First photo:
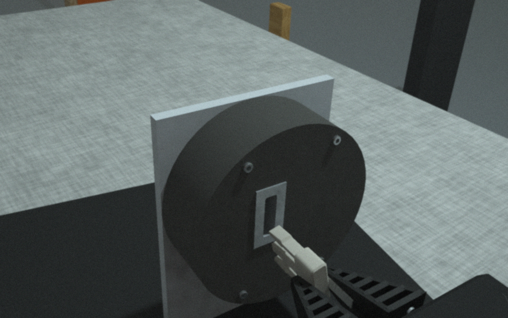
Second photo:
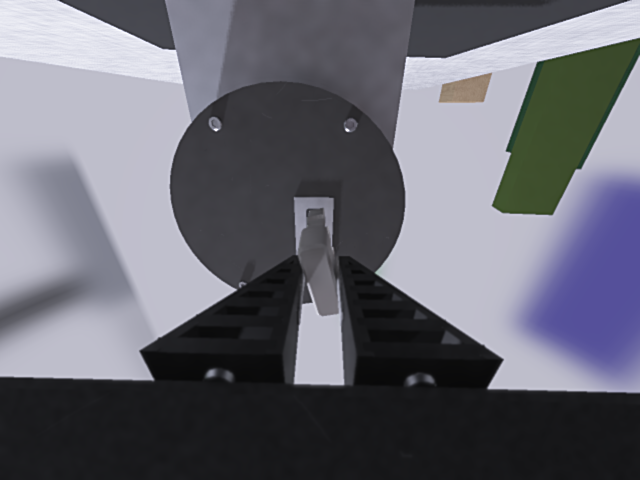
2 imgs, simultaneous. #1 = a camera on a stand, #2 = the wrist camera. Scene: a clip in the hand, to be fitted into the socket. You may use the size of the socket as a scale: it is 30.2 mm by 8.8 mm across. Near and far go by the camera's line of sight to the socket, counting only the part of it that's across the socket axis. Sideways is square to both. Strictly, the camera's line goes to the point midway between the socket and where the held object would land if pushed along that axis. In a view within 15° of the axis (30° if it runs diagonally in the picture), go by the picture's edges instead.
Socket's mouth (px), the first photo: (269, 216)
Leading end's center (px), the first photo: (277, 243)
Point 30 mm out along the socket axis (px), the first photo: (299, 243)
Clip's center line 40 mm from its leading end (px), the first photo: (318, 284)
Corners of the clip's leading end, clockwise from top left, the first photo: (268, 231), (279, 224), (284, 254), (274, 260)
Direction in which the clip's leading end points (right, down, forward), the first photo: [-0.54, -0.45, 0.71]
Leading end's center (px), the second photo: (322, 231)
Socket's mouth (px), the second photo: (313, 232)
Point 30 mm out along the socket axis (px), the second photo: (311, 260)
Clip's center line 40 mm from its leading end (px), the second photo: (321, 280)
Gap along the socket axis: 15 mm
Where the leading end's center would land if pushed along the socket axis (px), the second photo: (322, 219)
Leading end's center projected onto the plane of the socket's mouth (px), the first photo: (262, 229)
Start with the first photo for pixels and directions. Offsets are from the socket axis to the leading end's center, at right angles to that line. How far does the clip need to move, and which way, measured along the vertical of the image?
9 mm toward the top
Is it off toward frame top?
No
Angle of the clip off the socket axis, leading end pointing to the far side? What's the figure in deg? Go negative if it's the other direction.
0
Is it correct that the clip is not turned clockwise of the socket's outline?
Yes
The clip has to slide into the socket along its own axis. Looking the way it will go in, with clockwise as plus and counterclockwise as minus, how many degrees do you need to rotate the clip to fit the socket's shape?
+14°
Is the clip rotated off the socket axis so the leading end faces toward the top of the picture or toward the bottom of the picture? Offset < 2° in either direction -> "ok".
ok
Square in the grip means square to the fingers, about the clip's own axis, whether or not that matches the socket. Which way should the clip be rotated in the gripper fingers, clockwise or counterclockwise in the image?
Clockwise
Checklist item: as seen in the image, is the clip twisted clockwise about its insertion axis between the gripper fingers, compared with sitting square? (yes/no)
No
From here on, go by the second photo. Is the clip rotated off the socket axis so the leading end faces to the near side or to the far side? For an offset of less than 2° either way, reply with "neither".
neither
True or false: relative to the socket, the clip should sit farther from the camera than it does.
True
